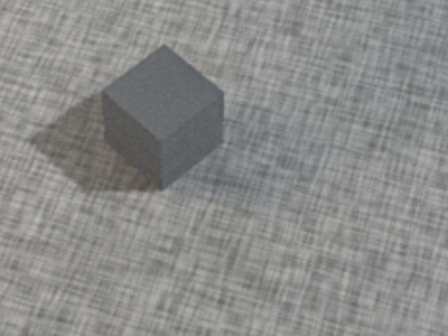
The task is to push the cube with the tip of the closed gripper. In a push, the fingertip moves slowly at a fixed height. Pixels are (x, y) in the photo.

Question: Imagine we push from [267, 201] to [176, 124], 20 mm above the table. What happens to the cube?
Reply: It slides along with almost no turn.
